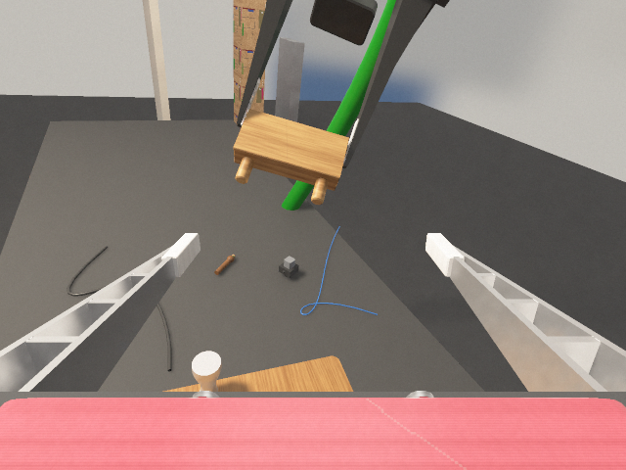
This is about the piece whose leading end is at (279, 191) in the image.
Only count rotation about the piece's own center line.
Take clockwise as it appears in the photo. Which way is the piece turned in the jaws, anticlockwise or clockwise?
Anticlockwise

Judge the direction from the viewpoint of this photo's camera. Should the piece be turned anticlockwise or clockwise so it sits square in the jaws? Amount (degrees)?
6° clockwise

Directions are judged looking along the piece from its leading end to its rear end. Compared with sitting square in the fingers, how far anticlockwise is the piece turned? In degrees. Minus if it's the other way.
6

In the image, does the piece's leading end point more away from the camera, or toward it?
Toward
